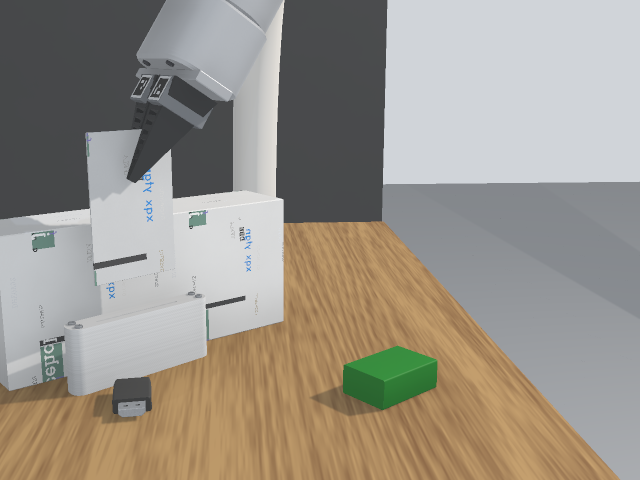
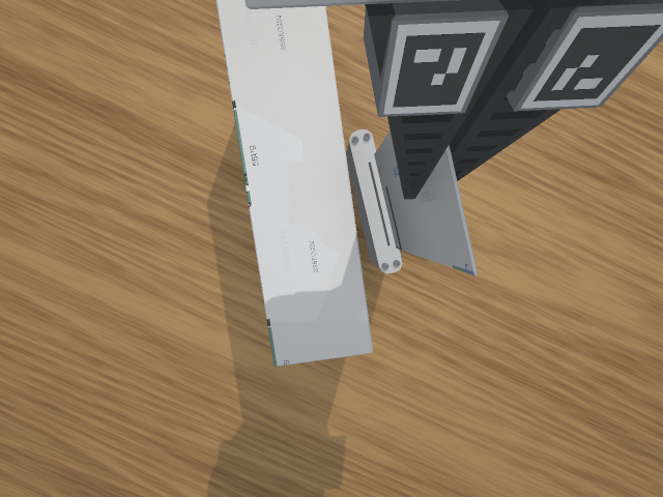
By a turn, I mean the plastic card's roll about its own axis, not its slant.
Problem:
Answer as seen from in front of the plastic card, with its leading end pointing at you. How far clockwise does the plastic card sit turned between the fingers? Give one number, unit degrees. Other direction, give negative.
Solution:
11
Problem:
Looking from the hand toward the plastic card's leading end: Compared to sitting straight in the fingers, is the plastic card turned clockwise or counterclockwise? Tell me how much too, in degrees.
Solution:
counterclockwise, 11°
